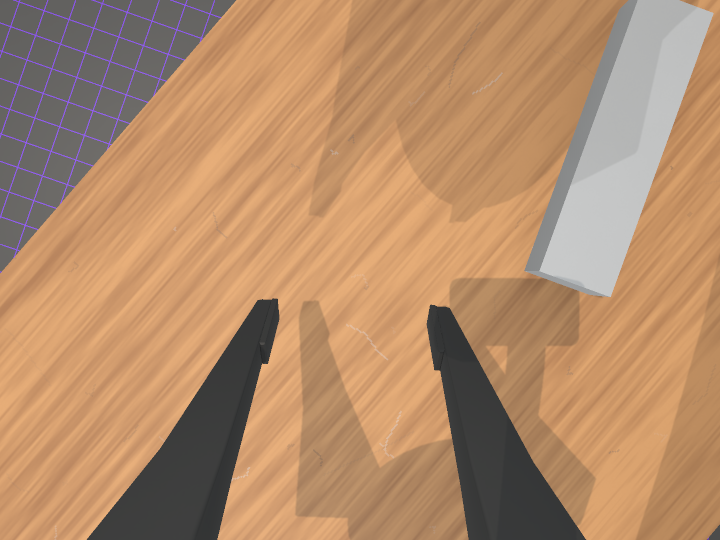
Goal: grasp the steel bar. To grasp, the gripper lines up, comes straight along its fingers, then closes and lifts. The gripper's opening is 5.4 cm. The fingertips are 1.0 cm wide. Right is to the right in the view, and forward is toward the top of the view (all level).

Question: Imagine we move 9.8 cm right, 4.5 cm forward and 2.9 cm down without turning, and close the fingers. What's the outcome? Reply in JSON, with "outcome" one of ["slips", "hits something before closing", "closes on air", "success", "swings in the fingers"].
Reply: {"outcome": "swings in the fingers"}

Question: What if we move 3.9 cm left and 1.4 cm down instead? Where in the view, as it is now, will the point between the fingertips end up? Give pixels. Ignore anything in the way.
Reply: (255, 307)

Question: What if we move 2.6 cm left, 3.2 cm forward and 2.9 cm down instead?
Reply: (294, 229)

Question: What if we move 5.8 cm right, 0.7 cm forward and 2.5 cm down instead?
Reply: (491, 288)

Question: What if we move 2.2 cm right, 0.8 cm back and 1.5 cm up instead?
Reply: (419, 339)

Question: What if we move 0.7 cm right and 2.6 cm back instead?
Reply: (372, 383)

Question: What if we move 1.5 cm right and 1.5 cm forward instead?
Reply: (394, 270)

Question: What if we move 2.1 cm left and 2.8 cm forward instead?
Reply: (295, 234)
